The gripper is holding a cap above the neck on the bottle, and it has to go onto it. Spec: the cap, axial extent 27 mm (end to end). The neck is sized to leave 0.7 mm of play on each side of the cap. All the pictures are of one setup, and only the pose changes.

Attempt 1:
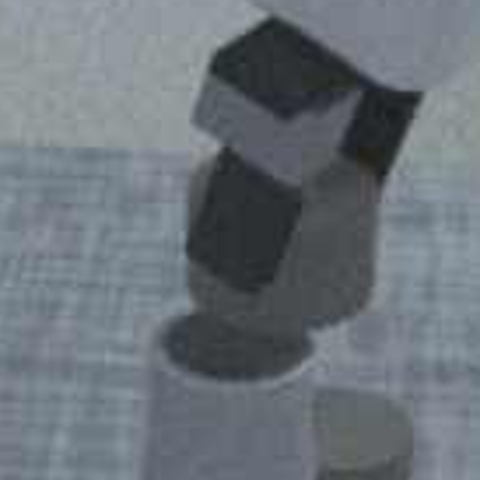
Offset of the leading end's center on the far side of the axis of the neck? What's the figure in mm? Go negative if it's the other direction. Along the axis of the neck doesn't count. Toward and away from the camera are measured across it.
18

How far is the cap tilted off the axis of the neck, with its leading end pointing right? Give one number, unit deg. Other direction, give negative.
0.0

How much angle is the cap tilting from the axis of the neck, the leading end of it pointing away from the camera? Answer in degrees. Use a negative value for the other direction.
0.0

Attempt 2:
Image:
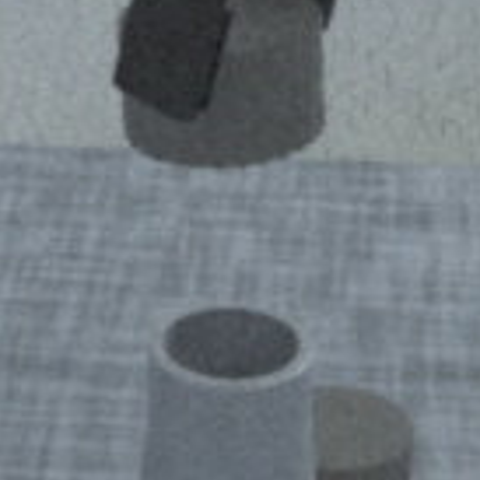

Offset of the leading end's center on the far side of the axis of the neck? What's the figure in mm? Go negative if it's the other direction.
1

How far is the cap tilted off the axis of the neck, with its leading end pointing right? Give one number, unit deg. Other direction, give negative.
4.1

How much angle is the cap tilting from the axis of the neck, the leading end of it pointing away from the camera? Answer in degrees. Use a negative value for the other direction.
-2.5

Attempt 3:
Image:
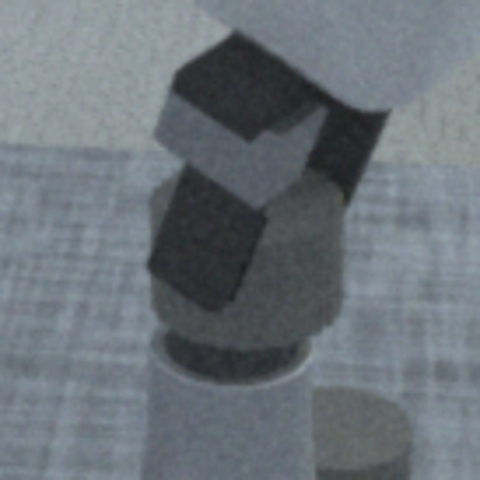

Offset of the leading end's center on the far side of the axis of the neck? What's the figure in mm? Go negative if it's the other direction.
6

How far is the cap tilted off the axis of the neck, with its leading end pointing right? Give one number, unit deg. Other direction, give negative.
1.3

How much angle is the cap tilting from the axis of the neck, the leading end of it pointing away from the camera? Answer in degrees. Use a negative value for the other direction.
-1.5

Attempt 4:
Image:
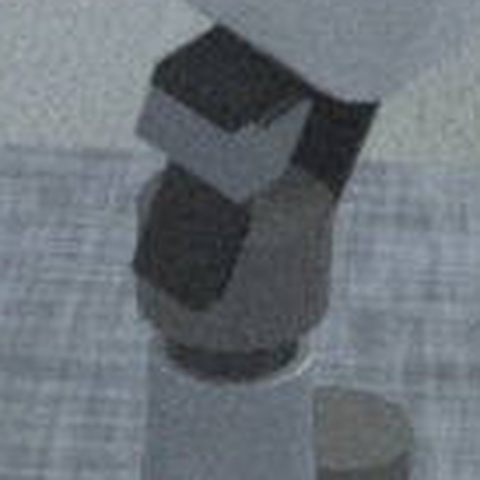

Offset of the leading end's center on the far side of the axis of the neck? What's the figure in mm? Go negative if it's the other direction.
0

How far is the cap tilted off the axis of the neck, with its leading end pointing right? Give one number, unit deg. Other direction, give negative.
0.0

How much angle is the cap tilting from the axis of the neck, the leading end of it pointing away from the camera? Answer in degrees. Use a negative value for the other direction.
0.0

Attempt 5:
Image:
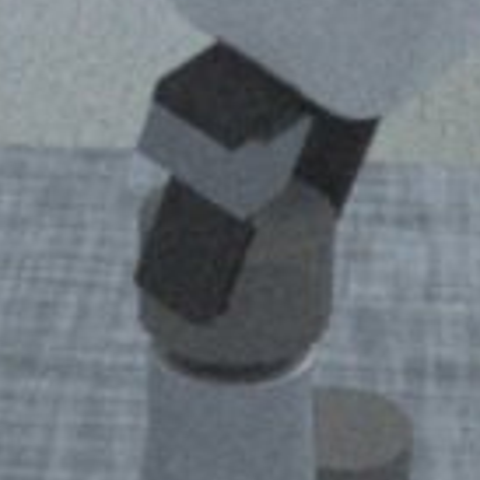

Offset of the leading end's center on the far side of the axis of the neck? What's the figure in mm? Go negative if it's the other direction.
0

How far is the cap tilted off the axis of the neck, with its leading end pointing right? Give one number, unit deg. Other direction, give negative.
0.2

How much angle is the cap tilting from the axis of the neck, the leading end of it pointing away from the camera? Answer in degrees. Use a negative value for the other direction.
0.1

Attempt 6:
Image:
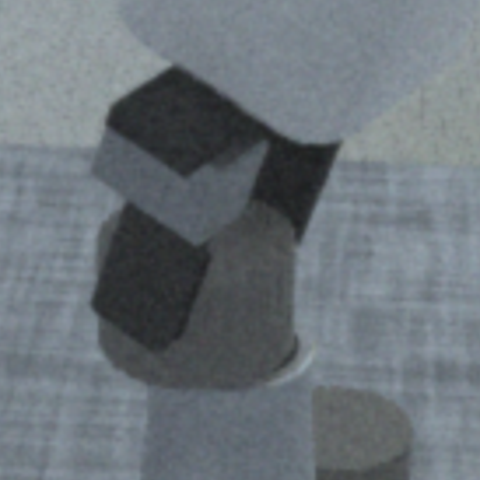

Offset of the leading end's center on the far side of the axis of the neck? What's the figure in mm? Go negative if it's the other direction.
-8

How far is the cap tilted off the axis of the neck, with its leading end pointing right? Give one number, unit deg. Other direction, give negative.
1.4

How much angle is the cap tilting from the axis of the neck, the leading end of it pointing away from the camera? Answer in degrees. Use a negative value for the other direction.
0.7

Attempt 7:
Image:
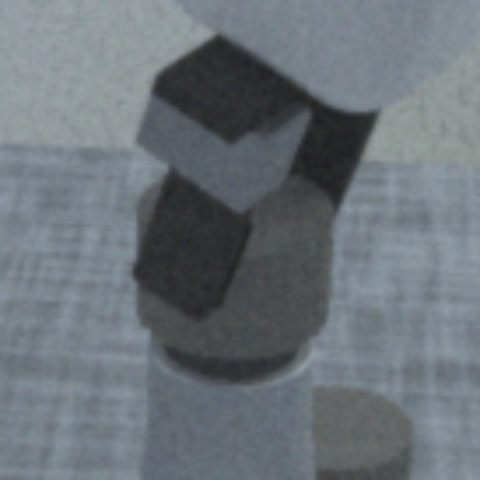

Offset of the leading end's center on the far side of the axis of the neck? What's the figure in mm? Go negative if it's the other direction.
0

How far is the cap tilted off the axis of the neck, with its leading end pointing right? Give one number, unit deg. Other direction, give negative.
-0.1

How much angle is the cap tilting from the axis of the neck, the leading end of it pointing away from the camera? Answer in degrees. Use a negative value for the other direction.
-0.1

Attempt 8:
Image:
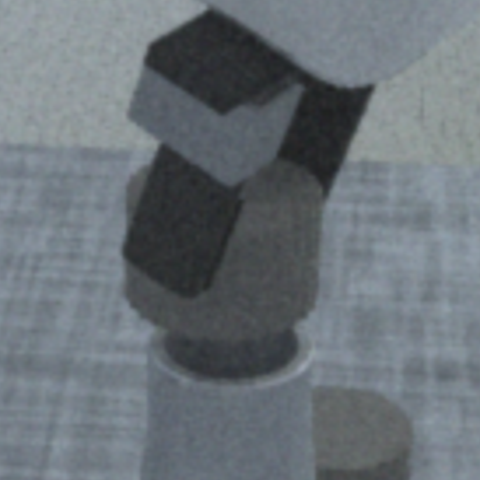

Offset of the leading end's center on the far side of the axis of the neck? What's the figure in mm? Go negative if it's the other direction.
2

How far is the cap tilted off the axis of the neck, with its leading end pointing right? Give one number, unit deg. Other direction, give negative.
-0.8

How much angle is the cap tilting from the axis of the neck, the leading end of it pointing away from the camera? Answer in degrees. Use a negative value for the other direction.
-1.4
